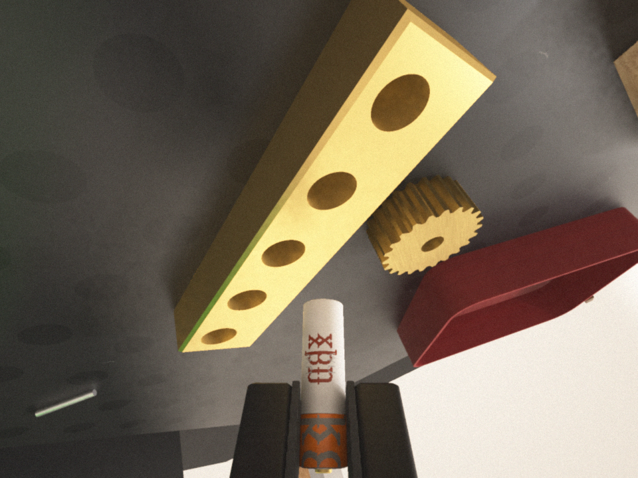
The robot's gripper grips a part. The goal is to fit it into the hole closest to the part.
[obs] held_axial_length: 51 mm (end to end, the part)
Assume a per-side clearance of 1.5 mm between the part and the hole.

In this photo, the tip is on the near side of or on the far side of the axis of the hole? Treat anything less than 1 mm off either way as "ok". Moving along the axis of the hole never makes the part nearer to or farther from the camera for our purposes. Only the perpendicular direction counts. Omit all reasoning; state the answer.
far side
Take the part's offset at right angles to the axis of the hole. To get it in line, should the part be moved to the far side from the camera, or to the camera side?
To the camera side, 7 mm.
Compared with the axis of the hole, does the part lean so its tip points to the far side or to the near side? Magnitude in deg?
3° to the near side
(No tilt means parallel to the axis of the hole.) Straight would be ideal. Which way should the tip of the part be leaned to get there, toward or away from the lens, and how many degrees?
Away from the lens, 3°
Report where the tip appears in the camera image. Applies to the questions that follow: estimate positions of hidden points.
(323, 304)
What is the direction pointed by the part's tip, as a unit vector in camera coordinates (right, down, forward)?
[0.00, -0.87, 0.50]
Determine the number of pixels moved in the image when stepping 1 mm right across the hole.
2.7
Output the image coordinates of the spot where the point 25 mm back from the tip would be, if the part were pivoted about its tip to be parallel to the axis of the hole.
(347, 372)
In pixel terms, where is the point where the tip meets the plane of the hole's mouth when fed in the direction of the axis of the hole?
(305, 257)
